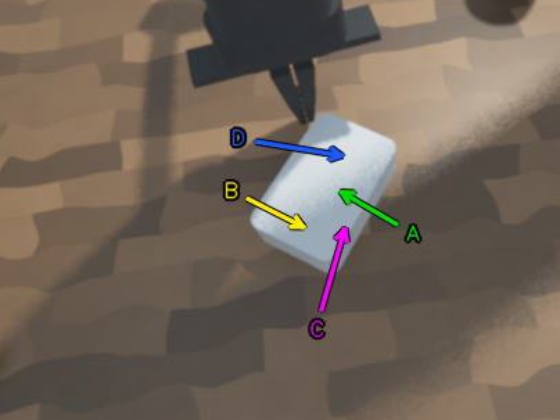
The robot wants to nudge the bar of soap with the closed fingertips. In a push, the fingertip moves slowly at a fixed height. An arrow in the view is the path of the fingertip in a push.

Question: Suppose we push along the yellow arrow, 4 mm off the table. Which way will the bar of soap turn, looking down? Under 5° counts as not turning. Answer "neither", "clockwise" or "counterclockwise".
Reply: counterclockwise
